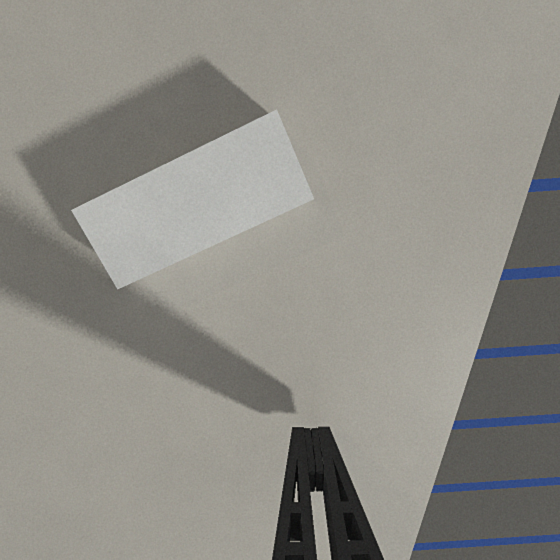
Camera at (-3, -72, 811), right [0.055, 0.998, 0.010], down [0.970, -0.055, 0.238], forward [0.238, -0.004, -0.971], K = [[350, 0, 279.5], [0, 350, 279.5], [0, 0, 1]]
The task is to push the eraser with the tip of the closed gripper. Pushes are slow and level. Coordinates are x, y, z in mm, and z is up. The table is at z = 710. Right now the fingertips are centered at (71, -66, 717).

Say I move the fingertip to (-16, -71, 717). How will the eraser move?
It slides, and turns counterclockwise by about 35° (seen from above).

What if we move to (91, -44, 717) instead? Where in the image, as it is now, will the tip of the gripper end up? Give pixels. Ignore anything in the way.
(381, 486)
